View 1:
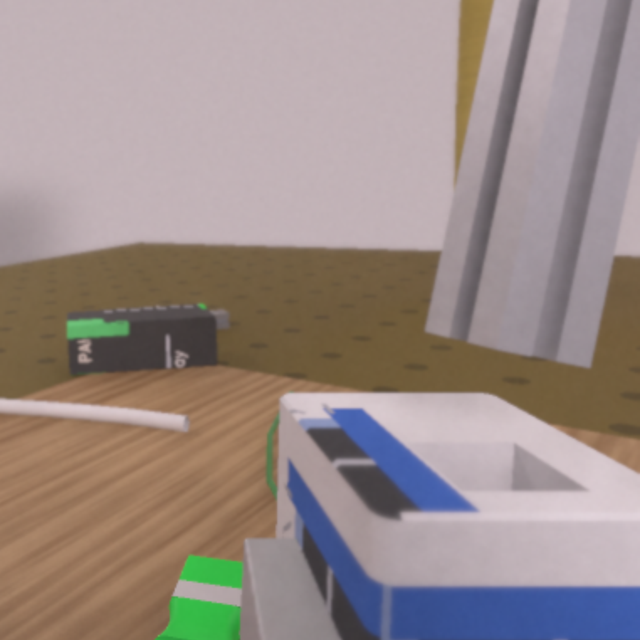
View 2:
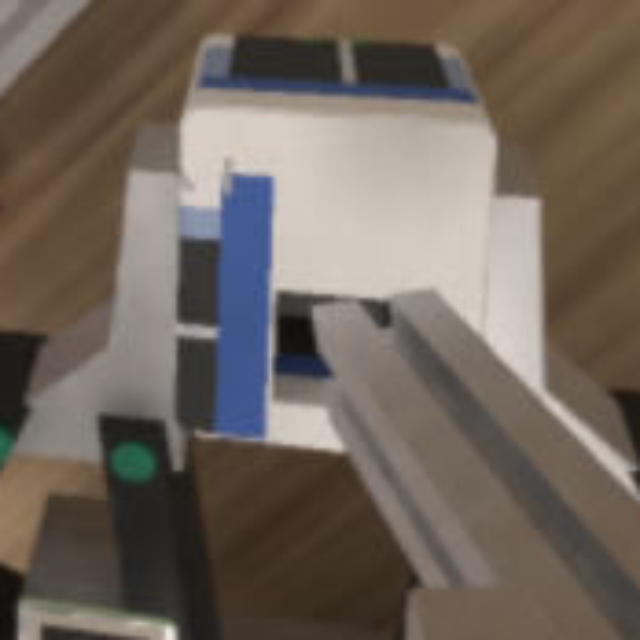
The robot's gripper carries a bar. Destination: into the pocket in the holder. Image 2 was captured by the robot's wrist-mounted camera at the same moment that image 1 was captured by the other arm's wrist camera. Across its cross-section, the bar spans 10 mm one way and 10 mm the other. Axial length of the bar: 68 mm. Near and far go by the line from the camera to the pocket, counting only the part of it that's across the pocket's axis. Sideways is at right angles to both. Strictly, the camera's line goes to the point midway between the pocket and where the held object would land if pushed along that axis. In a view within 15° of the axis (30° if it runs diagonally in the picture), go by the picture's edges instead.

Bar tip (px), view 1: (502, 348)
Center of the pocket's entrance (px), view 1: (490, 464)
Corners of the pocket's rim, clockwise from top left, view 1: (405, 442), (514, 442), (591, 491), (461, 491)
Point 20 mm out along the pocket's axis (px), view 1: (502, 248)
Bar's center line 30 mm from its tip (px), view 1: (566, 46)
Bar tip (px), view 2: (381, 355)
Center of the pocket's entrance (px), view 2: (335, 352)
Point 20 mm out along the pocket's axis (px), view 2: (341, 463)
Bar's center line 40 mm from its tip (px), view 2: (572, 610)
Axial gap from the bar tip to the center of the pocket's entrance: 9.8 mm
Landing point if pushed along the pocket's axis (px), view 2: (375, 307)
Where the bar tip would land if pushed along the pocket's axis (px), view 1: (497, 445)
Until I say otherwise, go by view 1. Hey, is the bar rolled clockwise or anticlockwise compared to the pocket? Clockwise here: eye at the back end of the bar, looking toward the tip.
Anticlockwise
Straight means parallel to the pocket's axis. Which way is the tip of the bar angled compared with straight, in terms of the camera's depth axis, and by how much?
Toward the camera, 10.4°
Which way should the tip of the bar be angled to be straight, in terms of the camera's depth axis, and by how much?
Away from the camera, 10.4°
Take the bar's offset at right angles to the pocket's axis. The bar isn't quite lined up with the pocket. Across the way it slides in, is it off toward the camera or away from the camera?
away
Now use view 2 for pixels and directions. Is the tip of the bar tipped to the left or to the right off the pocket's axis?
Left
